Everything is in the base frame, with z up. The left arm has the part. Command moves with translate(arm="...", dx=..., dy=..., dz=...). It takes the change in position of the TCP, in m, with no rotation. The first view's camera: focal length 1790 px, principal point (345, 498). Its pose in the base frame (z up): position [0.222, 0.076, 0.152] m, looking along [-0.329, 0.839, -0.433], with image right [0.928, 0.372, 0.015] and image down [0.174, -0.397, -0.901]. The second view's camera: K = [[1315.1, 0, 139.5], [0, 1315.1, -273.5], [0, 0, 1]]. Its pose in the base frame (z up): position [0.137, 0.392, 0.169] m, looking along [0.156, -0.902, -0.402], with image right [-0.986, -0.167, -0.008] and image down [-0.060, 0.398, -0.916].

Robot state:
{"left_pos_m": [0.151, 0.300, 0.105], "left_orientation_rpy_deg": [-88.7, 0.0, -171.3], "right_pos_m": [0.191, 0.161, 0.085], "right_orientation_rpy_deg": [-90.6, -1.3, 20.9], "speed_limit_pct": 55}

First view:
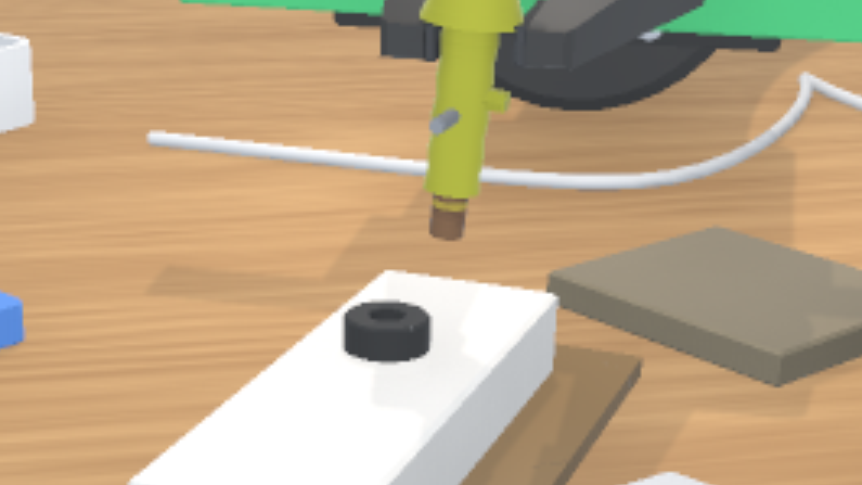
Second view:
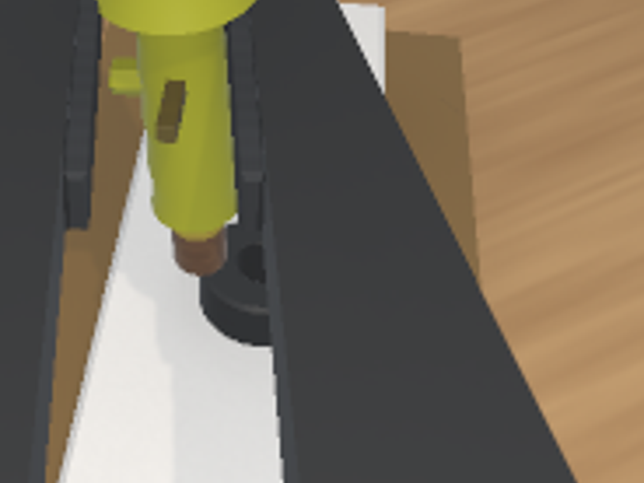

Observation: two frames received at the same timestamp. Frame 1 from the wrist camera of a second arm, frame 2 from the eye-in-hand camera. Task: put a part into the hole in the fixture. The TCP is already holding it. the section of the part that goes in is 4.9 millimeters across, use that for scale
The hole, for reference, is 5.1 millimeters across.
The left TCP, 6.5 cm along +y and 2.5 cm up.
translate(arm="left", dx=0.000, dy=0.065, dz=0.025)
